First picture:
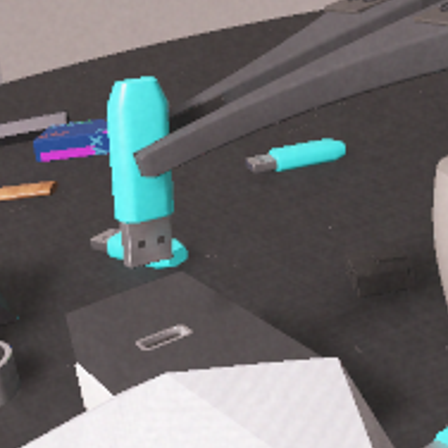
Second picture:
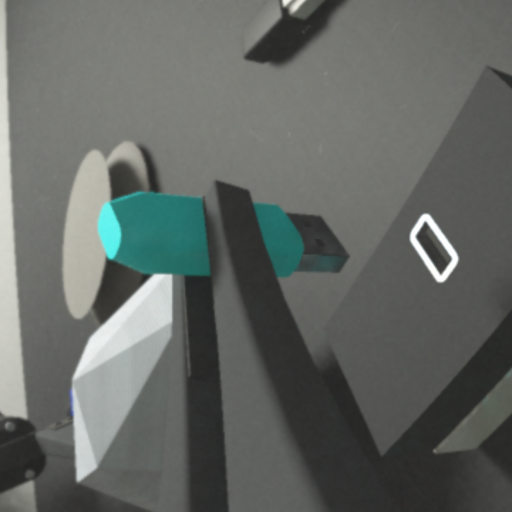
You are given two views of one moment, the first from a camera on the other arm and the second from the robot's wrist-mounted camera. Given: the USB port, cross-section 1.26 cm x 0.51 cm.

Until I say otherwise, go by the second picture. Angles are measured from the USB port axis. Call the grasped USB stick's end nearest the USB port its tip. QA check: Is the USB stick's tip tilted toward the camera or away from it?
The tip is tilted 6° away from the camera.
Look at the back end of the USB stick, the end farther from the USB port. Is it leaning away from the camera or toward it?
Toward it
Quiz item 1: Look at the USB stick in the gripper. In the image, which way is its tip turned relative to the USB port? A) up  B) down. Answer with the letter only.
A
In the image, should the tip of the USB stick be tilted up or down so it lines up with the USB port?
down
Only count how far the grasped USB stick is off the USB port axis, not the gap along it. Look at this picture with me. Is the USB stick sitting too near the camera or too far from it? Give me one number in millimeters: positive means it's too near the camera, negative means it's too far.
-3.8 mm
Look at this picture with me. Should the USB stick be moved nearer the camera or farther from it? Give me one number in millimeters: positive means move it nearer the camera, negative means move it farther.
+3.8 mm
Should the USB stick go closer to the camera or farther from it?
Closer
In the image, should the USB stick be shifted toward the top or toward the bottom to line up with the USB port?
Toward the top
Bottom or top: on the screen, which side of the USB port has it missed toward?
bottom
